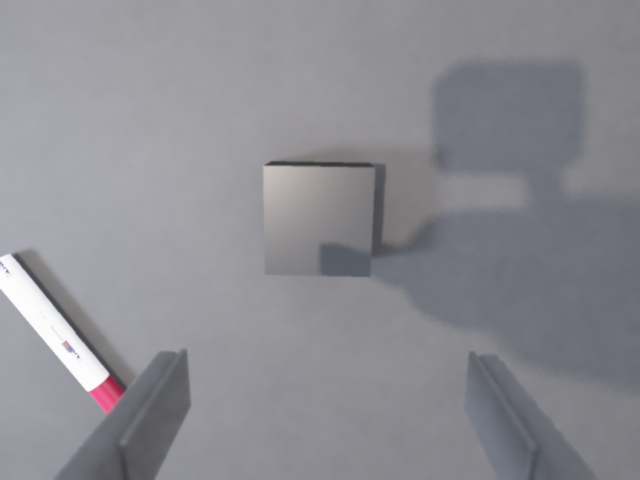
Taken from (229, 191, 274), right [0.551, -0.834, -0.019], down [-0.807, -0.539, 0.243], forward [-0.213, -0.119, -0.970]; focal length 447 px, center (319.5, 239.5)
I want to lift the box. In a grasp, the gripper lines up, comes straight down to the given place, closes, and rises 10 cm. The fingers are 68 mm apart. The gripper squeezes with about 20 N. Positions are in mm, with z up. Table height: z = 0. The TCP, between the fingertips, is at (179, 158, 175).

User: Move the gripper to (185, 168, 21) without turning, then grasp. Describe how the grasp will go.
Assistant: It's held firmly, and lifts cleanly.

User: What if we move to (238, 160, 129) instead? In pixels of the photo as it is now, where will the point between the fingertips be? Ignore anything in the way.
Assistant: (425, 159)

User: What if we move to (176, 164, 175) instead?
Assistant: (300, 376)

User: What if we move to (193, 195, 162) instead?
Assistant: (240, 240)

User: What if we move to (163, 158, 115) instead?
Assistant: (304, 326)
